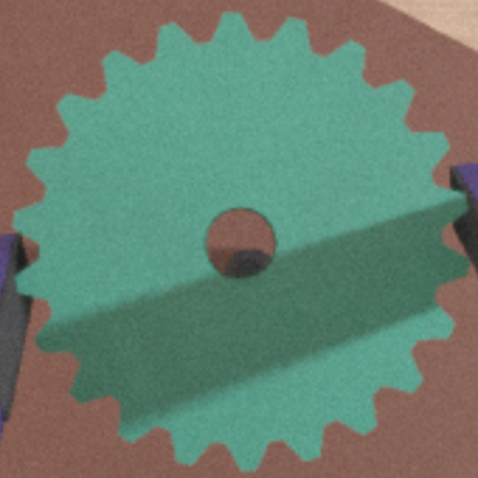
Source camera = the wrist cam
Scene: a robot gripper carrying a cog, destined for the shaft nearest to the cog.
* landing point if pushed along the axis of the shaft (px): (240, 243)
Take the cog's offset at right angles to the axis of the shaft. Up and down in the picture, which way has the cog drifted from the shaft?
Up
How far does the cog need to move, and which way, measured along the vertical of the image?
4.1 mm toward the bottom
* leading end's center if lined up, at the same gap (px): (251, 276)
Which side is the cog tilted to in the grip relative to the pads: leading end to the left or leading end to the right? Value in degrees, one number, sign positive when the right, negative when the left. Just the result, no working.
0
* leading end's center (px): (240, 243)
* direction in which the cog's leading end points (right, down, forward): [0.03, -0.05, 1.00]
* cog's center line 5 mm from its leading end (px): (240, 243)
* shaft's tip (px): (251, 275)
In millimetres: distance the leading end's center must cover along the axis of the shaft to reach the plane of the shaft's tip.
Can't tell exactly when looking along the axis: roughly 3 to 19 mm. A look from the side would settle it.
